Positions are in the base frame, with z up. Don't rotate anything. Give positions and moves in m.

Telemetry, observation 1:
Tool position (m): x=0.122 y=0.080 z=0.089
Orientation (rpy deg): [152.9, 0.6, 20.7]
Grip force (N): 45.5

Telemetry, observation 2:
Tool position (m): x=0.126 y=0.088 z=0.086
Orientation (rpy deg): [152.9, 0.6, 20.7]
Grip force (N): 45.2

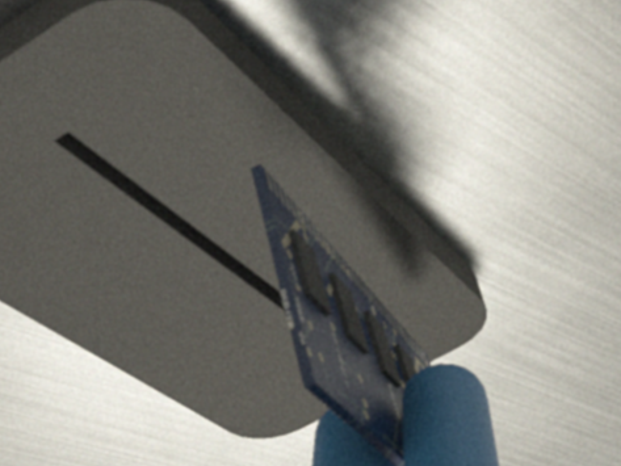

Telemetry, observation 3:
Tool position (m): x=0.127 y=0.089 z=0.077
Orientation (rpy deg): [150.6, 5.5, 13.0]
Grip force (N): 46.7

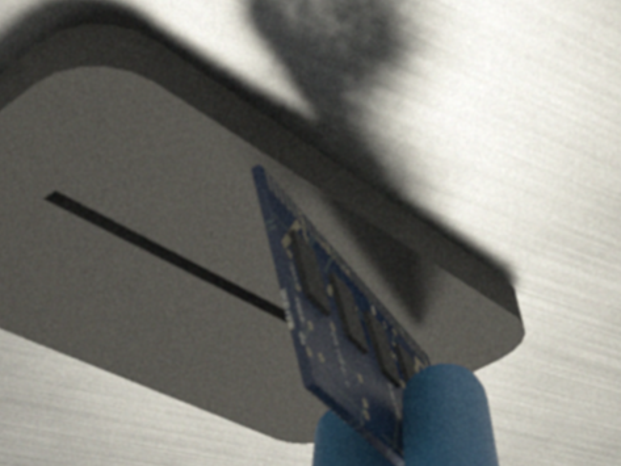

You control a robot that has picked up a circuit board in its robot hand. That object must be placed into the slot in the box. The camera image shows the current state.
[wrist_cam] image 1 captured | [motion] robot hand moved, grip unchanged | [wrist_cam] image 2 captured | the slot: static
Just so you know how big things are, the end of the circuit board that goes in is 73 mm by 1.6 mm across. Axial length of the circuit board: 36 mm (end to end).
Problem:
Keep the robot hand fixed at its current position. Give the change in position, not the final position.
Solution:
x=0.000 y=0.000 z=0.000
